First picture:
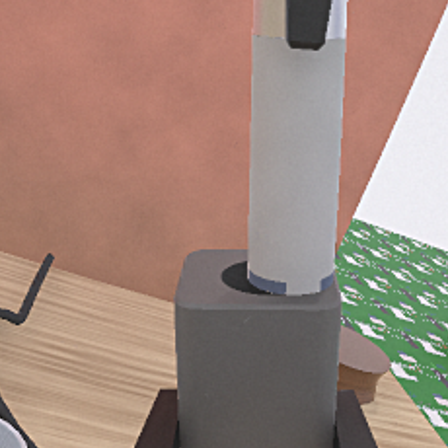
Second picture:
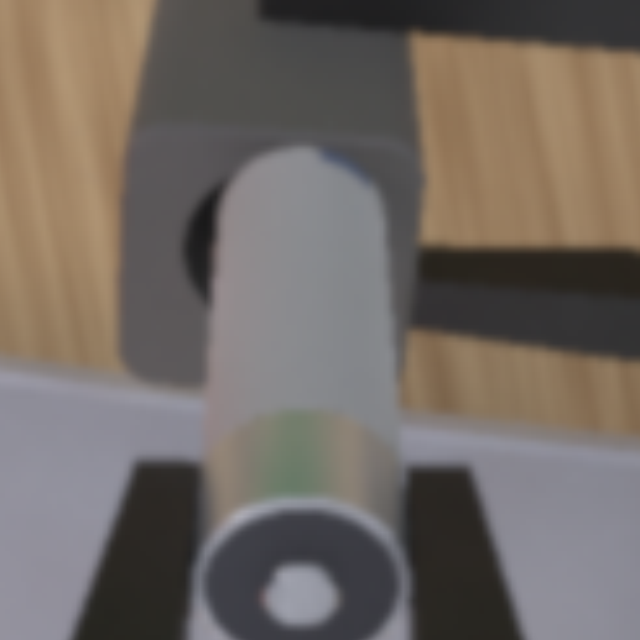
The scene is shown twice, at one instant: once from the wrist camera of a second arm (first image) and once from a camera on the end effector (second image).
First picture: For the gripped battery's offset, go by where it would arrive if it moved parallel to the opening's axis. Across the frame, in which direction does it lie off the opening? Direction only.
right
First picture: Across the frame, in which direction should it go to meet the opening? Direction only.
left
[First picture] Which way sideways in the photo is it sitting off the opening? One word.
right
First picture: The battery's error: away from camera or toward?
Toward the camera.
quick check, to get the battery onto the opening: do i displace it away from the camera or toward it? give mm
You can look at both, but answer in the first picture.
away from the camera, 2 mm
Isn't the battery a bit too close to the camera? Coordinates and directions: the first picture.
Yes
